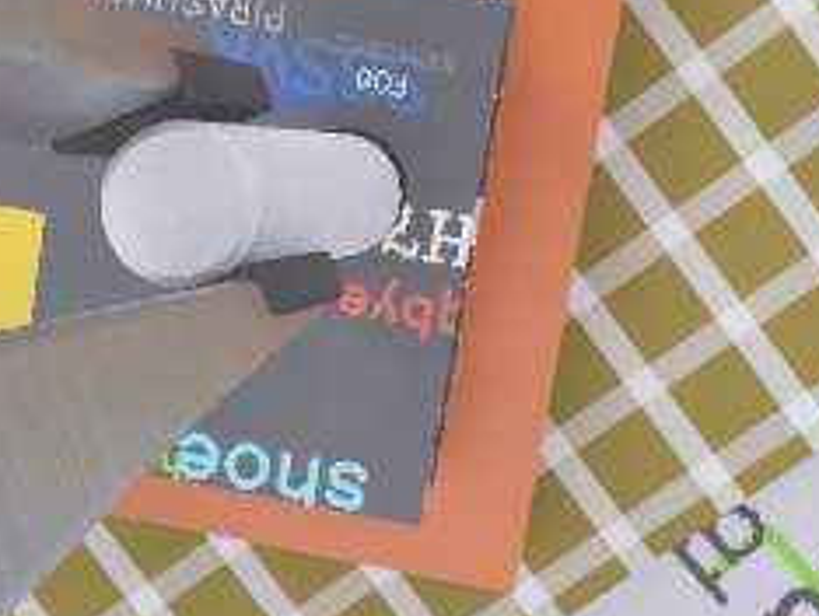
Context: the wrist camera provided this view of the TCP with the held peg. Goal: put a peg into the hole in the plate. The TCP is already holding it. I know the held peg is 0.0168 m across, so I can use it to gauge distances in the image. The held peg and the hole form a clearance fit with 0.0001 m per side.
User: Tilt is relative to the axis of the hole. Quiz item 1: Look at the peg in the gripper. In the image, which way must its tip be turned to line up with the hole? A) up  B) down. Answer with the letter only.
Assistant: A
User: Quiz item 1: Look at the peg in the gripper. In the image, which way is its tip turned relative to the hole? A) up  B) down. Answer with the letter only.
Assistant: B
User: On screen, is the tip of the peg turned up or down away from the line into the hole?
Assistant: down
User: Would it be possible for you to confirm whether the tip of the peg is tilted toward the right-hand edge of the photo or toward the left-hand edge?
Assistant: It is tilted toward the right-hand edge.
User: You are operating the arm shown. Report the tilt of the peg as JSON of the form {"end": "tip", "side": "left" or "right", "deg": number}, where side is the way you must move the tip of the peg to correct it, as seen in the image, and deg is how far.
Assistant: {"end": "tip", "side": "left", "deg": 5}
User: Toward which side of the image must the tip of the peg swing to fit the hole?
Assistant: Left
